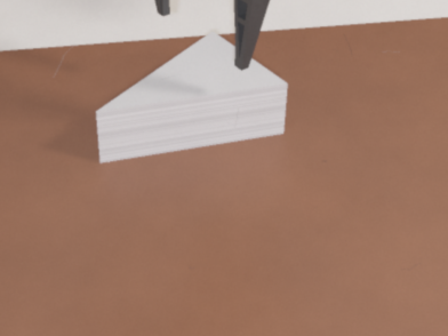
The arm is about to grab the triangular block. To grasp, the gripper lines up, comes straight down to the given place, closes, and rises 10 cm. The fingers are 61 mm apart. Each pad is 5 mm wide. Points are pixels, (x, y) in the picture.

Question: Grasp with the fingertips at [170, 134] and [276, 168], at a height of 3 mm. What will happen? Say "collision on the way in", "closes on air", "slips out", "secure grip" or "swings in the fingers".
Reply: collision on the way in
